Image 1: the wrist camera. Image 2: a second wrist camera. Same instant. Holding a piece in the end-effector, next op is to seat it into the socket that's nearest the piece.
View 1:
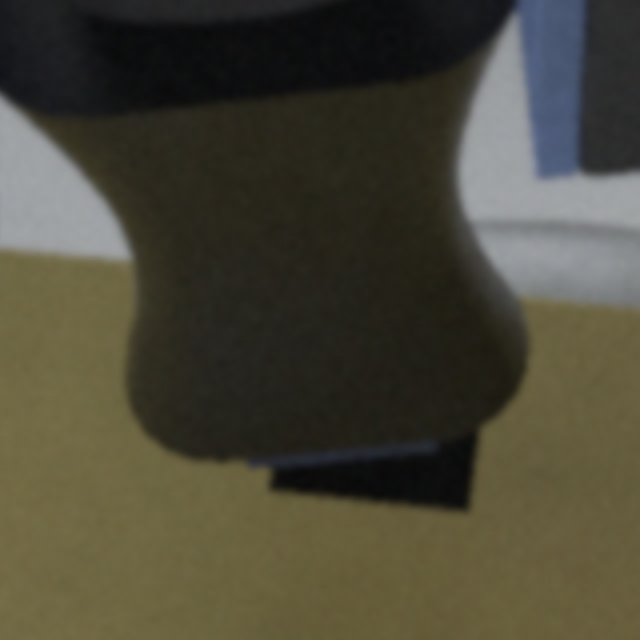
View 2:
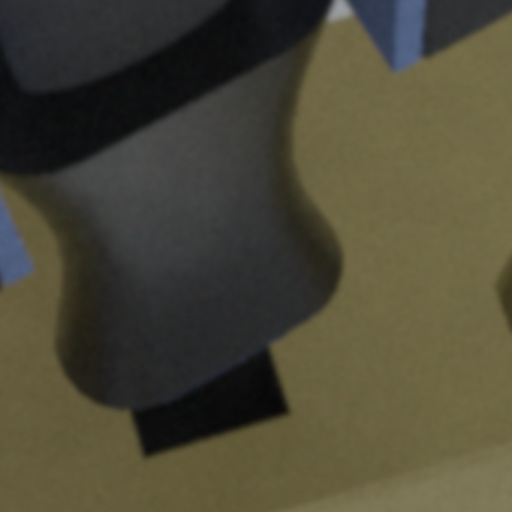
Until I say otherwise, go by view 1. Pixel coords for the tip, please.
(339, 421)

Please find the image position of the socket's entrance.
(375, 452)

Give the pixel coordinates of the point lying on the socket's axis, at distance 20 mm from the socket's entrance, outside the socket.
(353, 343)

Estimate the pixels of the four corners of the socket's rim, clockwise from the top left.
(282, 392), (483, 413), (470, 513), (267, 491)

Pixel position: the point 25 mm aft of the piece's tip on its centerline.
(303, 262)

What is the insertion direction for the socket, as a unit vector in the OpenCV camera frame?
[0.11, 0.28, 0.96]

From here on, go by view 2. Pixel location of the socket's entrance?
(206, 400)

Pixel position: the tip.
(208, 345)

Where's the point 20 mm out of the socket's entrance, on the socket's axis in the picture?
(186, 324)

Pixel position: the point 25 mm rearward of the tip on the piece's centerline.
(182, 231)

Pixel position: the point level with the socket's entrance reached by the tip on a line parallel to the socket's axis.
(217, 381)

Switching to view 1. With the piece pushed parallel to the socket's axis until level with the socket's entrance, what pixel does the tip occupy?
(350, 470)

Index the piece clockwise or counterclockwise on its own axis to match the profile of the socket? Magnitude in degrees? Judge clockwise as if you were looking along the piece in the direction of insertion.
13° clockwise

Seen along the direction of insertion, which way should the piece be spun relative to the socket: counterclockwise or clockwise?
It should be spun clockwise.

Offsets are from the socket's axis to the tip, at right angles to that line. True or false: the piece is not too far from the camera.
True

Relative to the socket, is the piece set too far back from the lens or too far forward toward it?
Too far forward toward the lens, 0.9 mm.
